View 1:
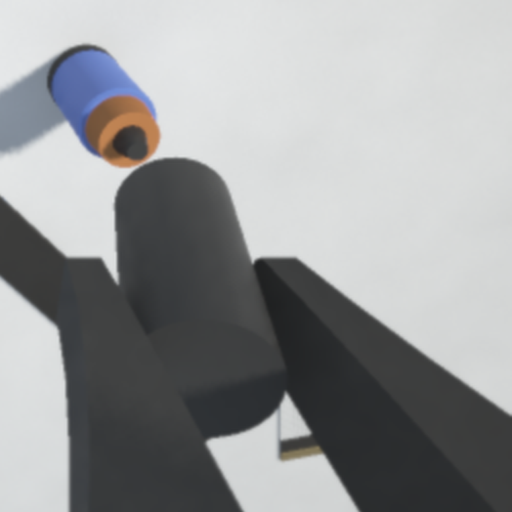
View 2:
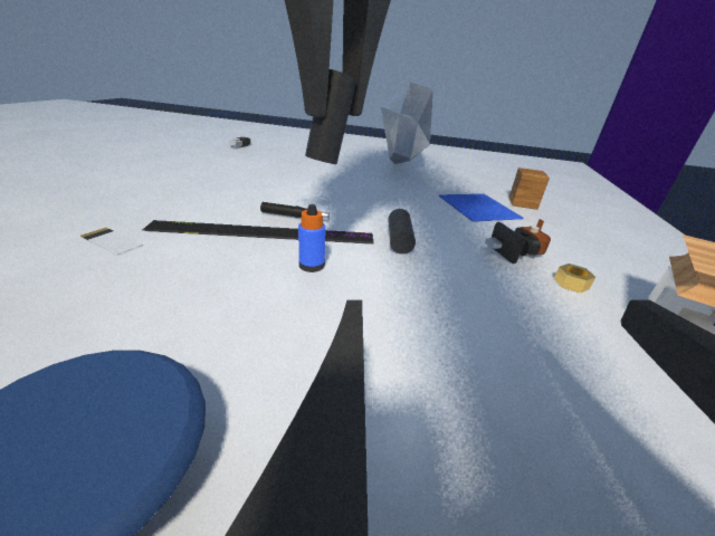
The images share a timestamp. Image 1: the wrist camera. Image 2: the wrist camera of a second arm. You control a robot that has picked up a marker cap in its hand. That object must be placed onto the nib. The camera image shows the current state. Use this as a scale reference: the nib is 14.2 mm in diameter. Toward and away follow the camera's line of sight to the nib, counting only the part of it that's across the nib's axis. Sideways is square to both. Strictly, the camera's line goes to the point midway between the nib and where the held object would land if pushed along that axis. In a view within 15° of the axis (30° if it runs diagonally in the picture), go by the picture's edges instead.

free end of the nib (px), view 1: (138, 151)
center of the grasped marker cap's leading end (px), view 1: (171, 205)
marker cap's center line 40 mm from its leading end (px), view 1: (198, 358)
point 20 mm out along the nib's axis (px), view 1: (174, 200)
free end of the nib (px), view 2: (312, 205)
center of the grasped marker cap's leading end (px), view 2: (321, 160)
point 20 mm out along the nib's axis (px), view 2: (312, 172)
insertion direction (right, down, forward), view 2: [-0.07, 0.85, 0.52]
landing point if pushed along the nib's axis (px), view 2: (320, 205)
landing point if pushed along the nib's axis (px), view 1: (121, 138)
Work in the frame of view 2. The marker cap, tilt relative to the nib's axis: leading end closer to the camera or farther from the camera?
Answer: closer
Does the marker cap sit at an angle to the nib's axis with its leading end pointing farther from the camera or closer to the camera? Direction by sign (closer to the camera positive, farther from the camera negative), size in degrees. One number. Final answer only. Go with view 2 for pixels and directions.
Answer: 10.4
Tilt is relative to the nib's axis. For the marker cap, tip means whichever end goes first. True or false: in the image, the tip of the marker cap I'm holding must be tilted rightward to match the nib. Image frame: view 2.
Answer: True
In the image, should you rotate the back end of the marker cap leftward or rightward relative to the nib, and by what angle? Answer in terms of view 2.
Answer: Leftward, 11.6°
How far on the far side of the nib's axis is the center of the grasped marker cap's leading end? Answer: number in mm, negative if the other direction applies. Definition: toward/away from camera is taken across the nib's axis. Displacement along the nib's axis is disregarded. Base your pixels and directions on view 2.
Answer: 0.2
